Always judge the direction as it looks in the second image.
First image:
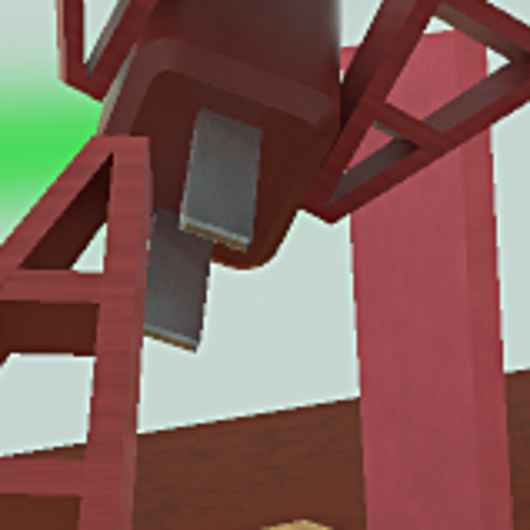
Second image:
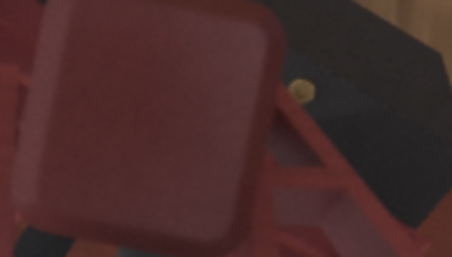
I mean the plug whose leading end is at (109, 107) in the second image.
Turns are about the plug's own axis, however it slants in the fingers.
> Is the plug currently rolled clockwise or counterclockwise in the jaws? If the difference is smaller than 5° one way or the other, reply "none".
clockwise
